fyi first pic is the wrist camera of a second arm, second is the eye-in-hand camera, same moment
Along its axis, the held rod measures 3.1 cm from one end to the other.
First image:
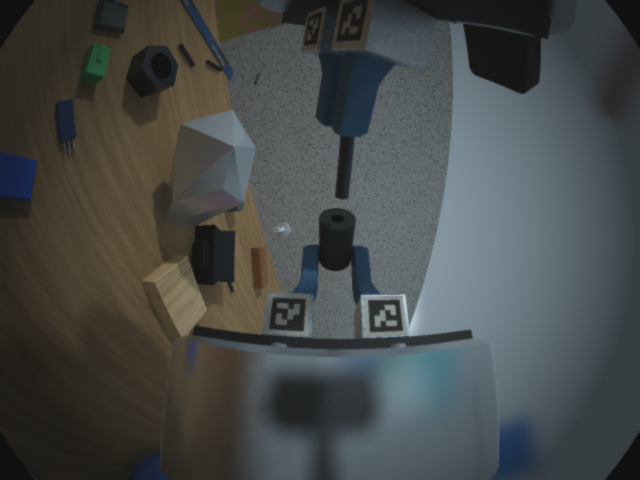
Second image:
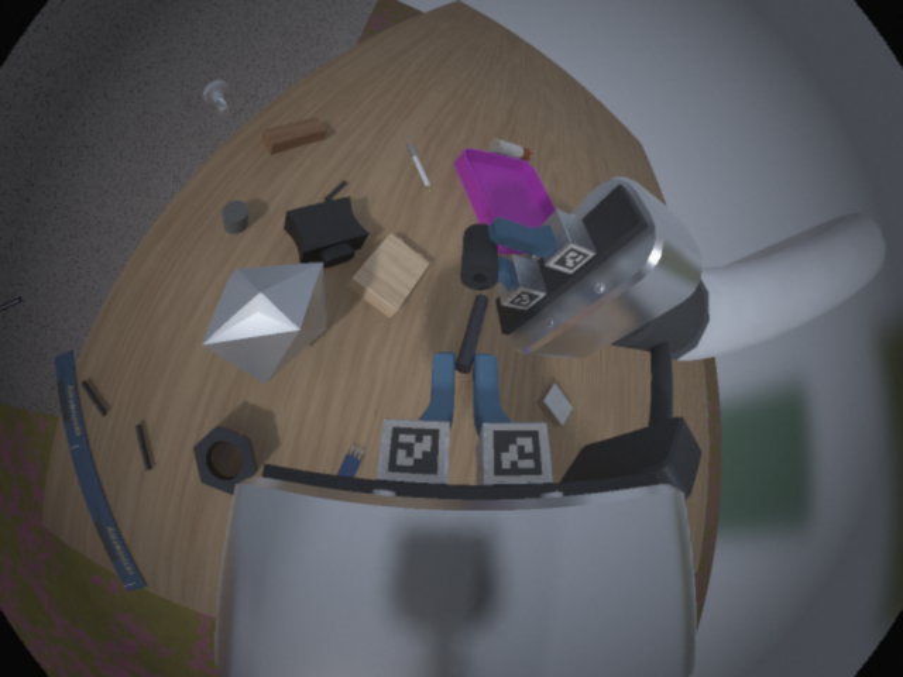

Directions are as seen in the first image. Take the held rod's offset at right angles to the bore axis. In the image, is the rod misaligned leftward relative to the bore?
No

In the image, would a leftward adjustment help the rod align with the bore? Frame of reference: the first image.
Yes

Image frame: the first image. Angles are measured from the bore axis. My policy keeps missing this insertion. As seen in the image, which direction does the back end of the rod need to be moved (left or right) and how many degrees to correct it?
Left, 2 degrees

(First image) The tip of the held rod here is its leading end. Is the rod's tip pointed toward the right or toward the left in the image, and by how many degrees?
Toward the left, 2°

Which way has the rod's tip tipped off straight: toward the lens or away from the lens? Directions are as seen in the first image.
Toward the lens, by 13°.
